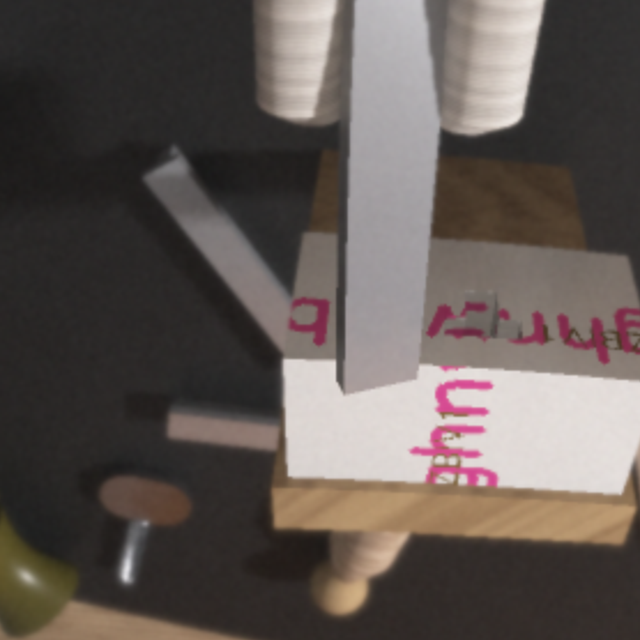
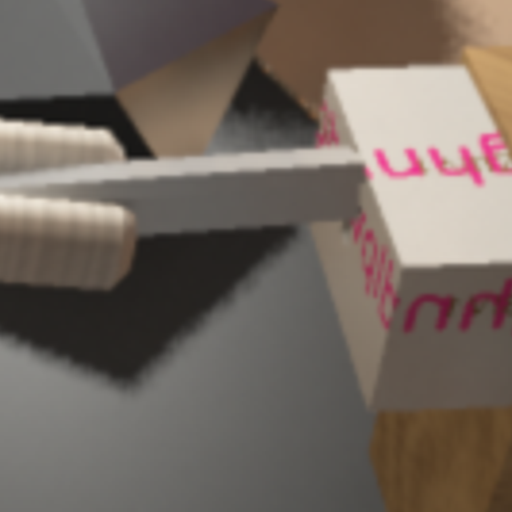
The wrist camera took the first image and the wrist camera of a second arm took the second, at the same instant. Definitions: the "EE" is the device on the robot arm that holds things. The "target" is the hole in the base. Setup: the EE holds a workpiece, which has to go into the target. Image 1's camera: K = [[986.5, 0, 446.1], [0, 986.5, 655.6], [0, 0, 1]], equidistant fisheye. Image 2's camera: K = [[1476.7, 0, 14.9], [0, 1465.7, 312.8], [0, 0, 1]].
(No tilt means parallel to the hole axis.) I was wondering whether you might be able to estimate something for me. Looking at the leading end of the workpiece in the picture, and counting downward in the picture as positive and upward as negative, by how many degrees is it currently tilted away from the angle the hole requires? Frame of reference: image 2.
-2°

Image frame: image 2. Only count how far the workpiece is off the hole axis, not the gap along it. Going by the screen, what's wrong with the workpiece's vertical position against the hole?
It's high

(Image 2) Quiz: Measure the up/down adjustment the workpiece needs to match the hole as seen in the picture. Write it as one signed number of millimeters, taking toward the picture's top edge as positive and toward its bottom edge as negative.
-3.8 mm

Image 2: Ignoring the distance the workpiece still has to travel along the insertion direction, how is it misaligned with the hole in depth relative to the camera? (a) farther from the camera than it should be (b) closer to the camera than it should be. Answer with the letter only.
b

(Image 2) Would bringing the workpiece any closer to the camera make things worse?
Yes

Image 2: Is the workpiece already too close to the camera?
Yes
